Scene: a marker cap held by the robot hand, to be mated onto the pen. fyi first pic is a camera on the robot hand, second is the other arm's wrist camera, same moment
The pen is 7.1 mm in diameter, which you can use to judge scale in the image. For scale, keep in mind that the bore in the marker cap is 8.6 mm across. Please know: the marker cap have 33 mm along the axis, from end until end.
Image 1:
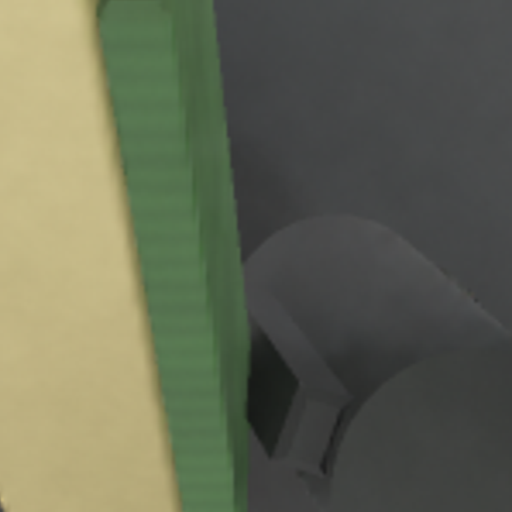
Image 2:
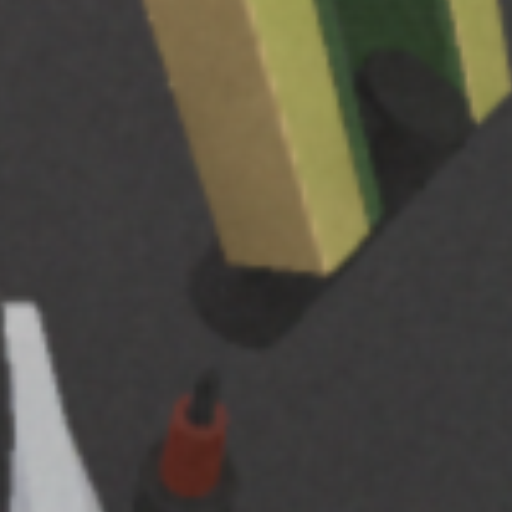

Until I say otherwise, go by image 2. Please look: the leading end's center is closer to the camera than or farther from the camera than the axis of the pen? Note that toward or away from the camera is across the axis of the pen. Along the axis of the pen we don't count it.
closer

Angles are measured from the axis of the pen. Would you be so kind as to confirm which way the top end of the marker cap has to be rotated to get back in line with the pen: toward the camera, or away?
Toward

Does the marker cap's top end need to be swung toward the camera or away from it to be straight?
The top end needs to be swung toward the camera.

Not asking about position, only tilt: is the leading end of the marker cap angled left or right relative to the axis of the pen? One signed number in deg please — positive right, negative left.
-23

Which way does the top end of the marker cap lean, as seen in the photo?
Right
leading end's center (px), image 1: (332, 321)
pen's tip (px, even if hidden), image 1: (362, 317)
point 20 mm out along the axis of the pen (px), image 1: (317, 287)
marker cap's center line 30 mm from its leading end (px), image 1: (453, 466)
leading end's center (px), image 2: (234, 304)
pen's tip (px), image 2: (208, 374)
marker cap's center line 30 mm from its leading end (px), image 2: (401, 116)
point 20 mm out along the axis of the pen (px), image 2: (230, 262)
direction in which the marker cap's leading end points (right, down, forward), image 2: [-0.39, 0.60, 0.70]
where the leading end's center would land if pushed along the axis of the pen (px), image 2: (218, 381)
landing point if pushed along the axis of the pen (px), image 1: (362, 339)
